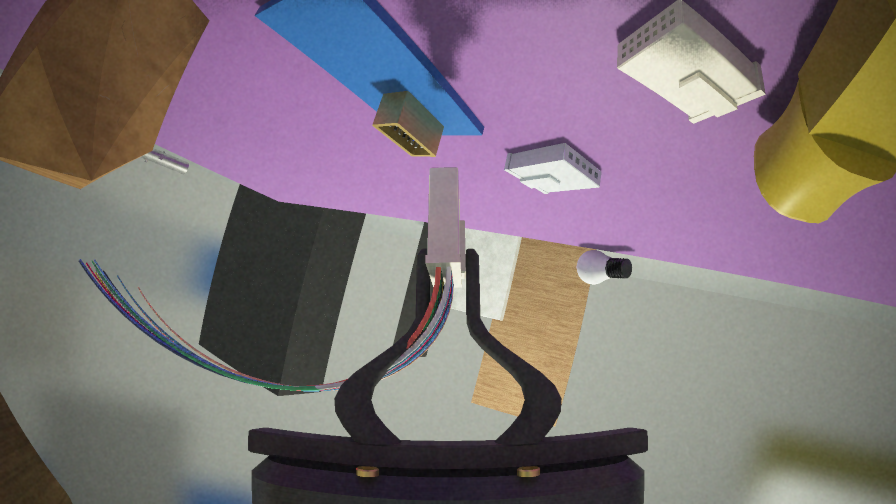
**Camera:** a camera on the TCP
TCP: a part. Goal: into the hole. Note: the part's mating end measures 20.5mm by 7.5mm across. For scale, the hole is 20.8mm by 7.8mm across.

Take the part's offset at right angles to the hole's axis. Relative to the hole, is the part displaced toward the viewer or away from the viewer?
Toward the viewer
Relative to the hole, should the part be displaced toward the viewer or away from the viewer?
Away from the viewer
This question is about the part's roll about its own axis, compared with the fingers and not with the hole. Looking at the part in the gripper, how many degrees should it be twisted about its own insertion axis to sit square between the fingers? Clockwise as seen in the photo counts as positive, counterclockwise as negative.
3°
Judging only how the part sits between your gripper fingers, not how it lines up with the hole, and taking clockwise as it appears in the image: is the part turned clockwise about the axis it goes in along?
No
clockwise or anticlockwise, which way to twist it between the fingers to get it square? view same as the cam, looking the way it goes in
clockwise
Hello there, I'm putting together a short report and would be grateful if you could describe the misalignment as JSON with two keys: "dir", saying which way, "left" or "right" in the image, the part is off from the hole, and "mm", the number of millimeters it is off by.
{"dir": "right", "mm": 16}
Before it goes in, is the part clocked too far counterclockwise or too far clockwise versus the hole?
clockwise
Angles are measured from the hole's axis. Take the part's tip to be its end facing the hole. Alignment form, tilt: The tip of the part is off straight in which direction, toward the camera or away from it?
The tip is off straight by 15° away from the camera.
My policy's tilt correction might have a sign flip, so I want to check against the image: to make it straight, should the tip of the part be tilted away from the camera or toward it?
The tip should be tilted toward the camera.
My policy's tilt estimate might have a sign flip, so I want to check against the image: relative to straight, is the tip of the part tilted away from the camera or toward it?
The tip is tilted away from the camera.
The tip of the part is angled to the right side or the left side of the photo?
It is angled to the left side.
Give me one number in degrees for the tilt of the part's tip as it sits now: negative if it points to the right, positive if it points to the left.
+11°
